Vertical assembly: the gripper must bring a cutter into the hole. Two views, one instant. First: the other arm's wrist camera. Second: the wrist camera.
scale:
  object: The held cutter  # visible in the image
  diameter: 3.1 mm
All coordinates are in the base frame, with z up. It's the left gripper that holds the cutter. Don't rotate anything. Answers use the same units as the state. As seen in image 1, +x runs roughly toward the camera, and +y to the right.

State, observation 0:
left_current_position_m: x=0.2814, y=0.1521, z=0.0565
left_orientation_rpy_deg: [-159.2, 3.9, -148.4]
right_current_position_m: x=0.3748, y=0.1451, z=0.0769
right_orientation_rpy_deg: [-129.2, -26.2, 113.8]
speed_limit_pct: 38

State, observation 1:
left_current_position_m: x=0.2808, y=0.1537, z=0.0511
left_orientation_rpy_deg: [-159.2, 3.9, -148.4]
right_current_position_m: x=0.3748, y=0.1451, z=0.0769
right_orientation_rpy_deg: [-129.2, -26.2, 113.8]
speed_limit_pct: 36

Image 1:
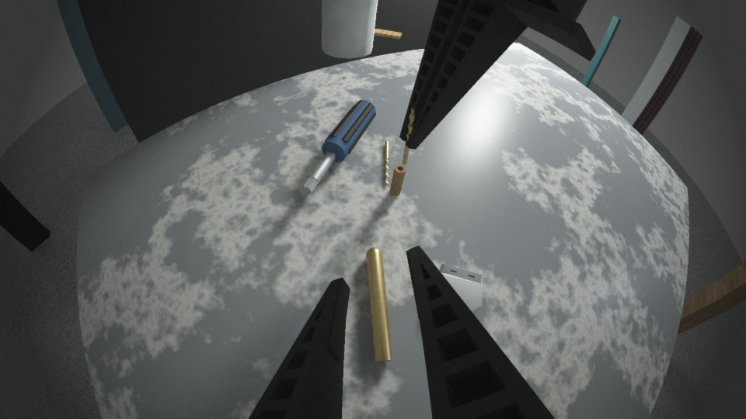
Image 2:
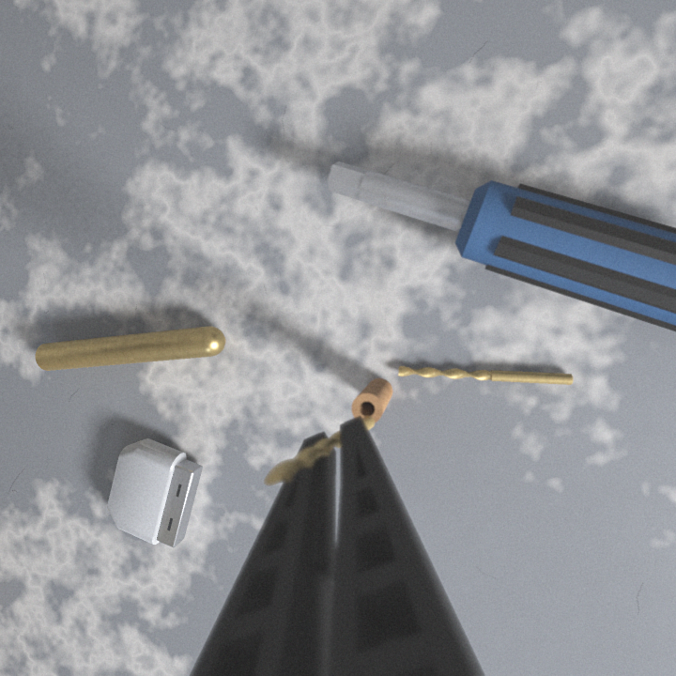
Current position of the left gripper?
x=0.2808, y=0.1537, z=0.0511
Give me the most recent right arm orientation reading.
[-129.2, -26.2, 113.8]
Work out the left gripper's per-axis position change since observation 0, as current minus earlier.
x=-0.0006, y=0.0016, z=-0.0054
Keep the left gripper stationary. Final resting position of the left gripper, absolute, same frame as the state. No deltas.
x=0.2808, y=0.1537, z=0.0511
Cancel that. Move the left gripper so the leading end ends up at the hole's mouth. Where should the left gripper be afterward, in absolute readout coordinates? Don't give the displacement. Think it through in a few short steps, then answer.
Now at x=0.2808, y=0.1537, z=0.0511
Move by x=0.0013, y=-0.0021, z=-0.0041
x: 0.2808 + 0.0013 = 0.2821
y: 0.1537 - 0.0021 = 0.1516
z: 0.0511 - 0.0041 = 0.0470
Answer: x=0.2821, y=0.1516, z=0.0470
